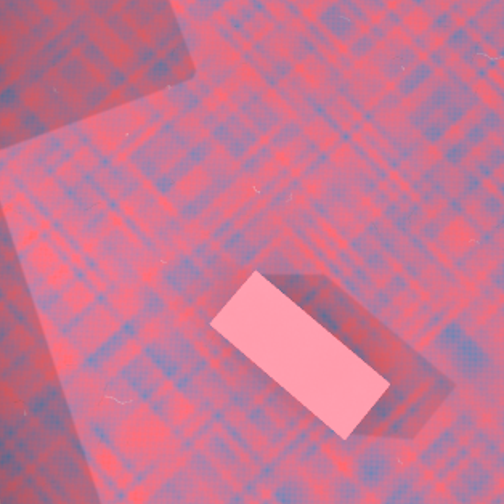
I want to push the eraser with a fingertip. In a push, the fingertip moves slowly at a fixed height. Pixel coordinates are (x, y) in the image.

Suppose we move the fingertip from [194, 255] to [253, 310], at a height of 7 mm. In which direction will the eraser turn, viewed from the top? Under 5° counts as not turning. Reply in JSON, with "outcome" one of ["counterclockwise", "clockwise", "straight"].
{"outcome": "straight"}
